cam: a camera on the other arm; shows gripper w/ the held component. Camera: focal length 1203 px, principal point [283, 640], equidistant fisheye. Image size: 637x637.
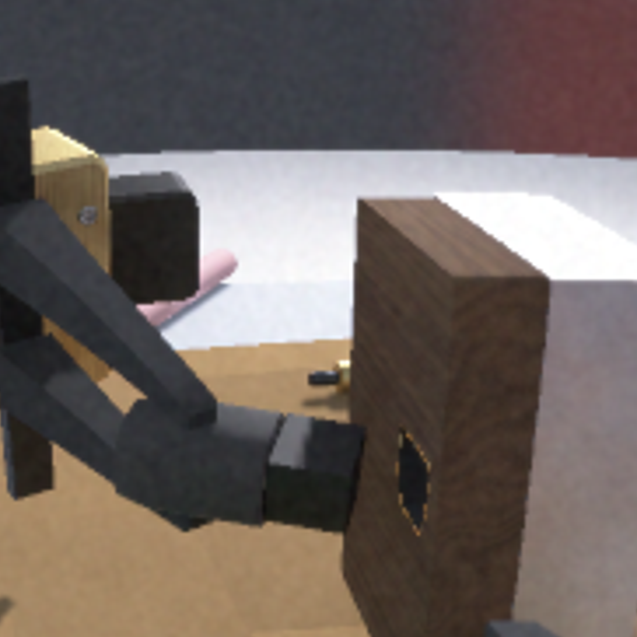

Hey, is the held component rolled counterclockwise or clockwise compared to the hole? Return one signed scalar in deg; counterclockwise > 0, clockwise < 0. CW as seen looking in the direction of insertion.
-8
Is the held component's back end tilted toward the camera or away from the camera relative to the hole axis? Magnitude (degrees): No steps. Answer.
17° away
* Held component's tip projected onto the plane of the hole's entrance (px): [413, 480]
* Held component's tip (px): [355, 483]
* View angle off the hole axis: 74°
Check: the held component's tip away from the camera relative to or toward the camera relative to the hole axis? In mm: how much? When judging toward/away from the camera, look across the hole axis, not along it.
Hard to tell from this view: somewhere between 9 mm toward and 2 mm away. I'd look again from closer, or from another side.
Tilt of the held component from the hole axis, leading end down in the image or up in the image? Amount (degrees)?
13° down
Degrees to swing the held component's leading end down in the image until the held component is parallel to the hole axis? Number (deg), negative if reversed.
-13
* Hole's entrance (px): [412, 481]
